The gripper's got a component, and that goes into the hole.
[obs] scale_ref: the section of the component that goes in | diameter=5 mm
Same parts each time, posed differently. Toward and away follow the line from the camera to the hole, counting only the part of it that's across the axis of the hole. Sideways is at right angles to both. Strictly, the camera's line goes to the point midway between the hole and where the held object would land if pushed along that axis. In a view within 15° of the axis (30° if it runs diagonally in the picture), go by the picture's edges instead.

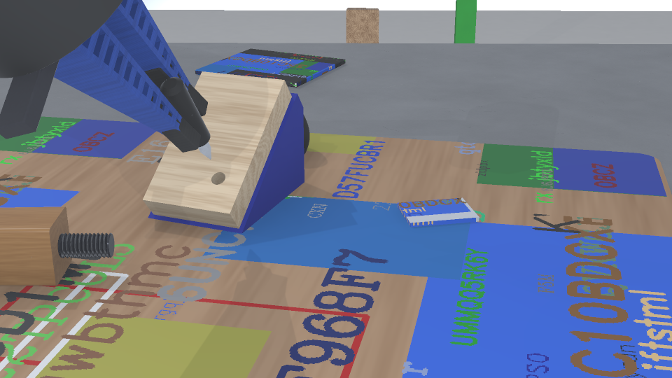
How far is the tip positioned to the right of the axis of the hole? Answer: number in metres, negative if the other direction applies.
0.0016
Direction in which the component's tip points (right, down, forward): [0.19, 0.53, 0.83]

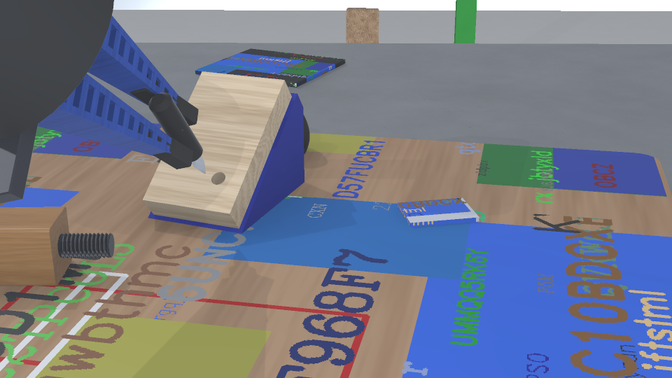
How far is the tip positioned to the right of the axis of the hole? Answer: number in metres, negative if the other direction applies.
-0.0037
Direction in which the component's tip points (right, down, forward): [0.23, 0.53, 0.81]

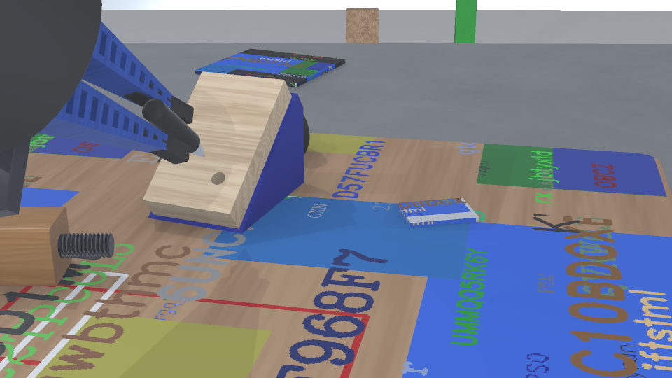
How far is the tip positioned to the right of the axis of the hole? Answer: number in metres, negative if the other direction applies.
-0.0001
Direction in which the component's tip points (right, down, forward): [0.26, 0.33, 0.91]

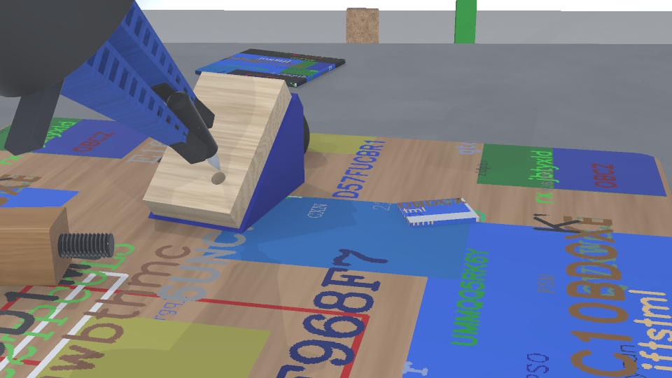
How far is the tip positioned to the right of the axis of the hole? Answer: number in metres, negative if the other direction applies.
0.0024
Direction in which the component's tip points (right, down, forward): [0.23, 0.53, 0.81]

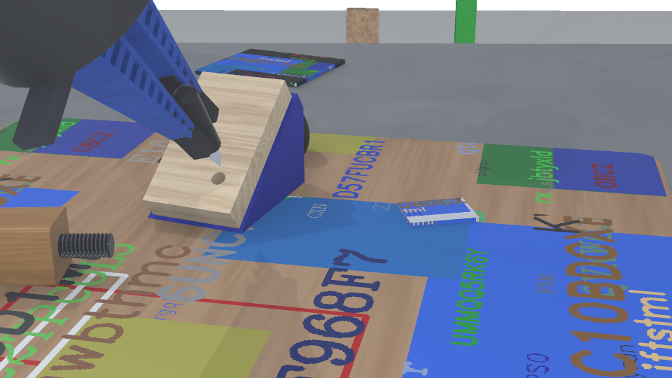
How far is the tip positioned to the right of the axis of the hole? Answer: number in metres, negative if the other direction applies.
0.0036
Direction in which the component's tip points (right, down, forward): [0.16, 0.52, 0.84]

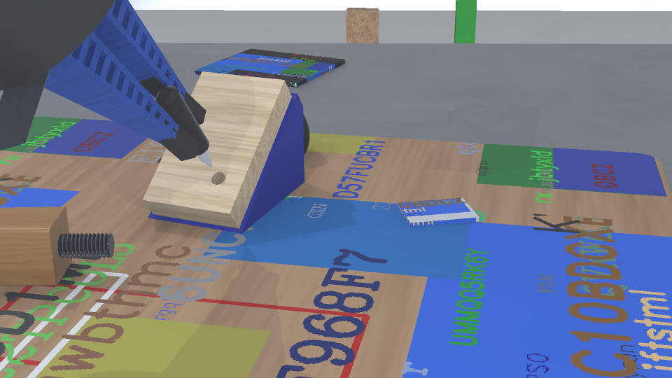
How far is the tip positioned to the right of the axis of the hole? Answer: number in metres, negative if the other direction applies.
0.0000
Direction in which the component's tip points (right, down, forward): [0.23, 0.53, 0.81]

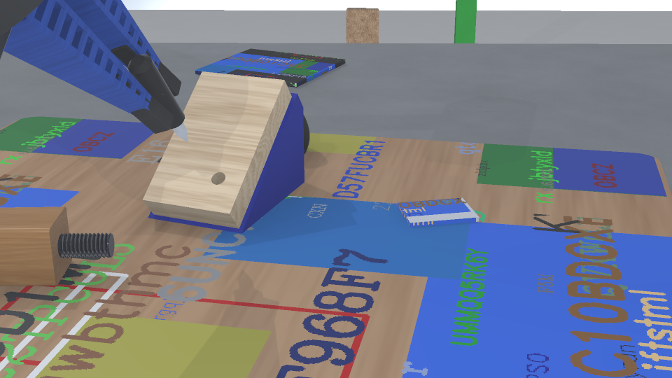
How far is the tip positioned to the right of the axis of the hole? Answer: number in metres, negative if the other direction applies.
-0.0029
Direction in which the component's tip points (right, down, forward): [0.22, 0.53, 0.82]

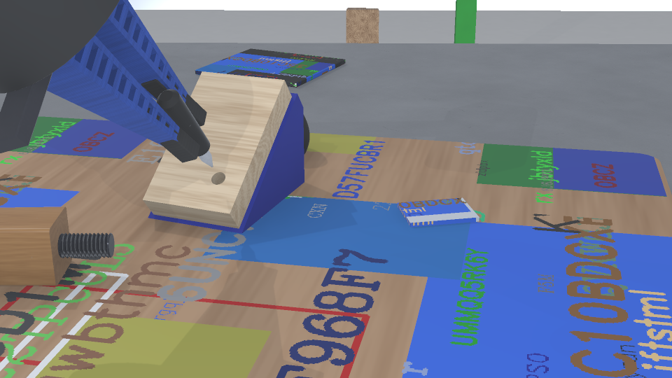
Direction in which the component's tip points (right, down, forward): [0.23, 0.51, 0.83]
